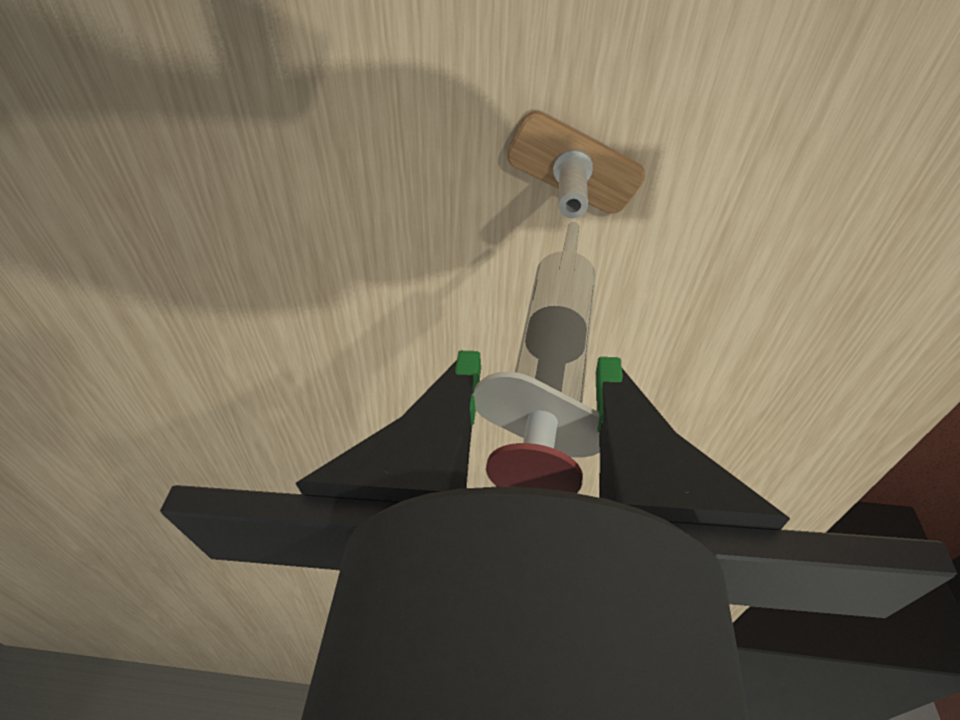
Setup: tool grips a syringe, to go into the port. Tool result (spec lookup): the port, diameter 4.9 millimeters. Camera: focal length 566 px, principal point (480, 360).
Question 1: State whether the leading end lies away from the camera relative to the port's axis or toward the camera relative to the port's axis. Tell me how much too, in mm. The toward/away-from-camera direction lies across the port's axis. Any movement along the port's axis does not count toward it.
Away, 6.6 mm
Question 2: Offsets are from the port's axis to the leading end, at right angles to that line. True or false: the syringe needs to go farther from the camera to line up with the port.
False
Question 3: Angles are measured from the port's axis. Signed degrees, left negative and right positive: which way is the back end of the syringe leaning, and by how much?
-6°
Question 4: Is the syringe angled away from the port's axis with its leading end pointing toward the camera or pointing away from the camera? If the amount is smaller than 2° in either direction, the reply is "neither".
neither
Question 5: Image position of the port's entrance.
(573, 205)
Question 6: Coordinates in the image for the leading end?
(573, 226)
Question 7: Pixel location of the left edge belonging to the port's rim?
(565, 206)
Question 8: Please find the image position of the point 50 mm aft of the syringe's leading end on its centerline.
(555, 338)
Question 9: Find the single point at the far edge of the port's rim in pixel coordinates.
(573, 212)
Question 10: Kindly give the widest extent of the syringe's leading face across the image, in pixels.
12 px
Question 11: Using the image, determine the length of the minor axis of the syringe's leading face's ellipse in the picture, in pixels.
10 px
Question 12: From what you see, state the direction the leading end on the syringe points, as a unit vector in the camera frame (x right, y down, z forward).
[0.20, -0.73, 0.65]
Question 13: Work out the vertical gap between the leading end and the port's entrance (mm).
1.4 mm
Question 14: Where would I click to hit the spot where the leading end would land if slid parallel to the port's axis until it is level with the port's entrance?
(573, 224)
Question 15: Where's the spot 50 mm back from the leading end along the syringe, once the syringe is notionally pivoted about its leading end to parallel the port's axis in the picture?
(574, 337)
